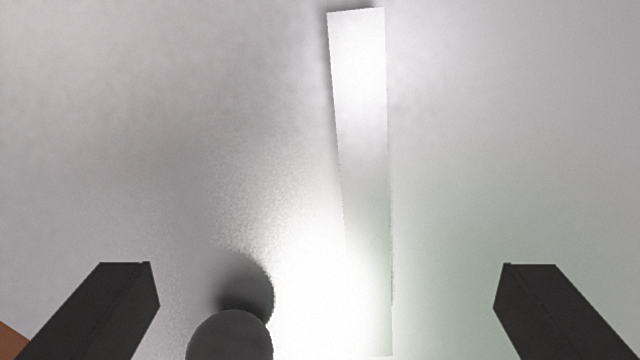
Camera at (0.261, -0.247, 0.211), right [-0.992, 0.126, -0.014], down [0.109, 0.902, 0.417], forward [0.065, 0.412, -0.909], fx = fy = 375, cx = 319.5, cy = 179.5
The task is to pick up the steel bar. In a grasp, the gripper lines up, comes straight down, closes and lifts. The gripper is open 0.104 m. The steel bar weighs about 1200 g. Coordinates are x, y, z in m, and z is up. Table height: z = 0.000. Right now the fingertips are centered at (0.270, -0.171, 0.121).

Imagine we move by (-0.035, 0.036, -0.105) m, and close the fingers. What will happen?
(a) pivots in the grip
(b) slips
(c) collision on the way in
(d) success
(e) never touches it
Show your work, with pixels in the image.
Open fingertips: (303, 208) and (479, 209)
Their height above the table: 0.016 m
Way in: clear.
The fingers overlap it by 0.013 m from their tips.
Width at the pads: 0.025 m
Once gripped, the pads press on it head-on.
Weight: about 1200 g
Center of mass: (364, 208), 0.001 m horizontally from the middle of where it's gripped
The pads can hold that.
Answer: d
